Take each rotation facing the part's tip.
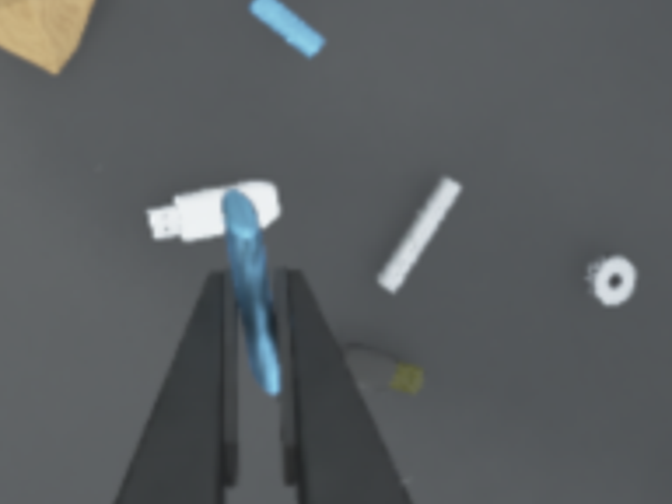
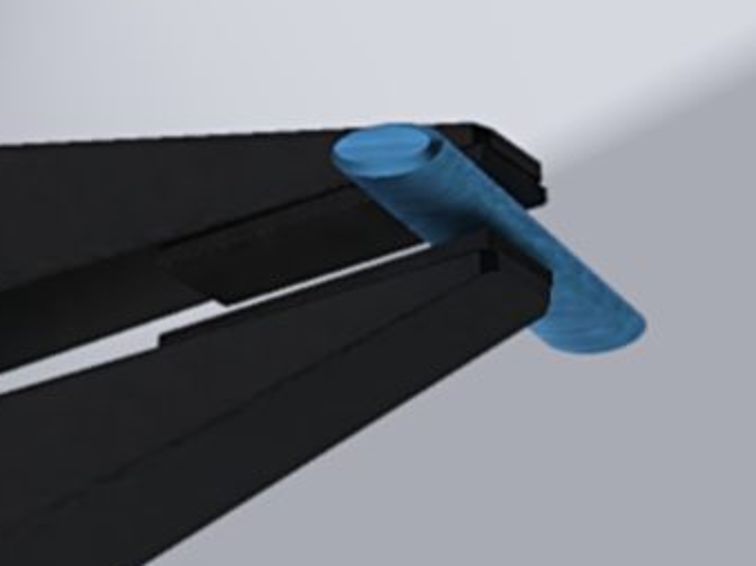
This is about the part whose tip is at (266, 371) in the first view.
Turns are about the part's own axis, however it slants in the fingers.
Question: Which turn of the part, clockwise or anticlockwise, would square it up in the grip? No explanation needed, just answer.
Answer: Anticlockwise
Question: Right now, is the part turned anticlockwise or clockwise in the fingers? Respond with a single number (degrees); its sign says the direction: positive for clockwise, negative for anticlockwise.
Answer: 15
